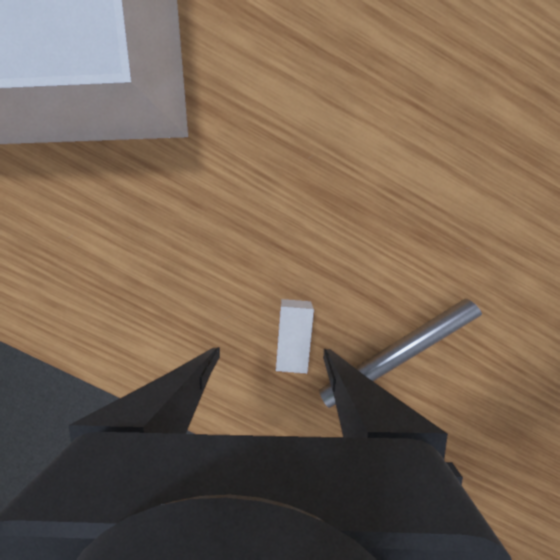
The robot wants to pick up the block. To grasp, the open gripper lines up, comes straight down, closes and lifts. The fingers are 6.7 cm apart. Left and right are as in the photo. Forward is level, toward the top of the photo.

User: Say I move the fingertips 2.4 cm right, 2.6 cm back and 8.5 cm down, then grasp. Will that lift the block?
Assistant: Yes.

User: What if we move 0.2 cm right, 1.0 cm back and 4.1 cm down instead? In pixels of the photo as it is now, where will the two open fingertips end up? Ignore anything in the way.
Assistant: [236, 341] and [318, 342]

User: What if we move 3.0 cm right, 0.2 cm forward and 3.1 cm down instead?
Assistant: [269, 331] and [357, 332]
